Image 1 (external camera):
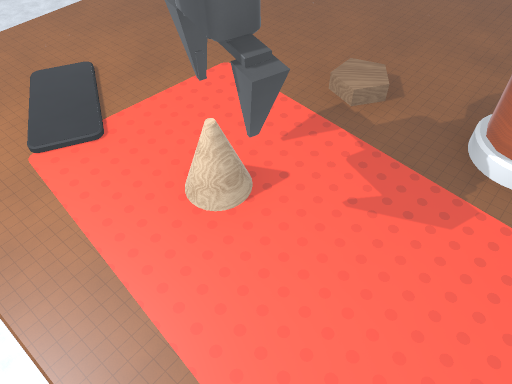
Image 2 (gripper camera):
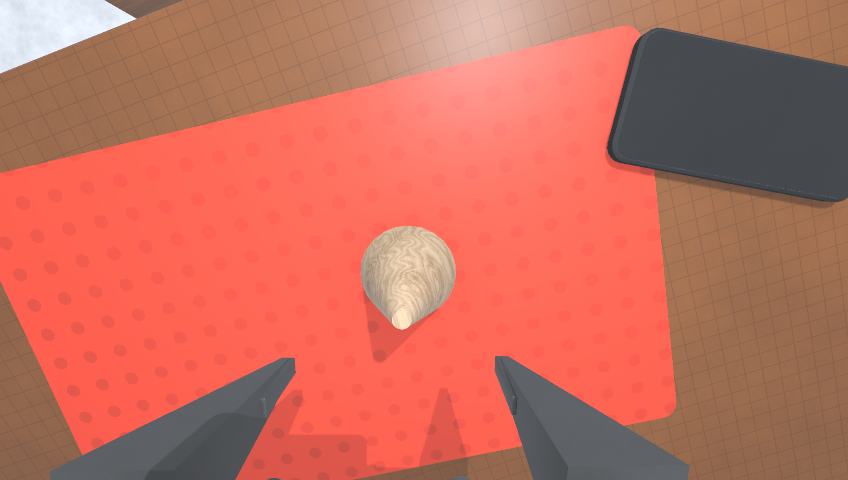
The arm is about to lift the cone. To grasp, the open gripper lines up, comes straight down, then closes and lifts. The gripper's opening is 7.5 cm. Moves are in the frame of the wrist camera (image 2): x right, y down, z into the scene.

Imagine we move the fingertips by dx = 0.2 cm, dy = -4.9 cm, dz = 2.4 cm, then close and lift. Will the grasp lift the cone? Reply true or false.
false

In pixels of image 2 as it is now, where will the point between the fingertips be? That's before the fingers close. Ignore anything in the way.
(404, 234)

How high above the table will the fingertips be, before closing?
4.7 cm

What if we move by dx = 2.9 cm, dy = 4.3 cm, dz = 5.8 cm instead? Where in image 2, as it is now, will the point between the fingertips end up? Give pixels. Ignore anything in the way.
(456, 401)

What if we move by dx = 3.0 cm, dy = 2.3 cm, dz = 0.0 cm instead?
(475, 426)
